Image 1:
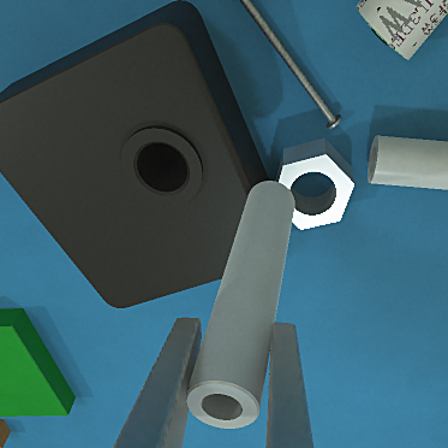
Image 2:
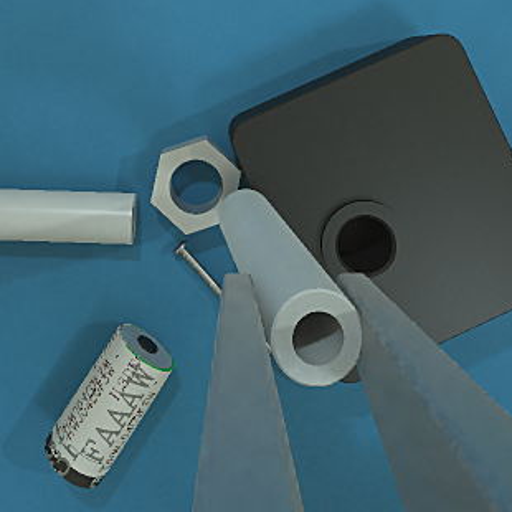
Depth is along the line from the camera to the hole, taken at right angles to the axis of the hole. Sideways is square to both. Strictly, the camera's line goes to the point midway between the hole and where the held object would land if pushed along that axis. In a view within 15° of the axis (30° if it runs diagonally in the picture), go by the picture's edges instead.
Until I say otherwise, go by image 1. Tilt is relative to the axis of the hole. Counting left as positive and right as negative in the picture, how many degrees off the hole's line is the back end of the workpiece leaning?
5°

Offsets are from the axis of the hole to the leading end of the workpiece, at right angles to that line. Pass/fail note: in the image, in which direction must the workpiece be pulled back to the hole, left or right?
Left
